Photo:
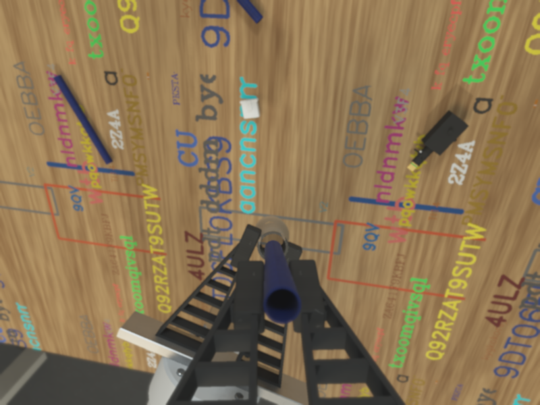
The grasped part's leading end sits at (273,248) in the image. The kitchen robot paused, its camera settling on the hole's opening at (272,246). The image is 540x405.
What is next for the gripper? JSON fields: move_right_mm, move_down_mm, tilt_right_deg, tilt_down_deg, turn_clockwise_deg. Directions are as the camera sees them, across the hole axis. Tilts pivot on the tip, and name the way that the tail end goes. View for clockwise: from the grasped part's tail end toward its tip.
{"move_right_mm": 0.0, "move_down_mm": 0.0, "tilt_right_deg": 0, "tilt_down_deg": 0, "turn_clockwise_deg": 0}

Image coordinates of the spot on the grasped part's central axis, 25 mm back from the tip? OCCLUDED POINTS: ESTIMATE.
(274,256)

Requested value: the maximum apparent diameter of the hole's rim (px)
26

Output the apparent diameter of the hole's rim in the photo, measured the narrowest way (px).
26

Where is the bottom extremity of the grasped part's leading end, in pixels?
(273,257)

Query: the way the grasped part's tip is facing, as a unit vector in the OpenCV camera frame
[-0.01, 0.00, 1.00]

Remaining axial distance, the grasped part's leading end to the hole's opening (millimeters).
Hard to tell from nearly end-on: roughly 2 to 21 mm. A look from the side would help.

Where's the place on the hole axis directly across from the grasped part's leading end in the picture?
(273,248)

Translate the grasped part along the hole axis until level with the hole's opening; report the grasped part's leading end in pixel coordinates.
(272,246)

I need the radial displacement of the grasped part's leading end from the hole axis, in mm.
0.0
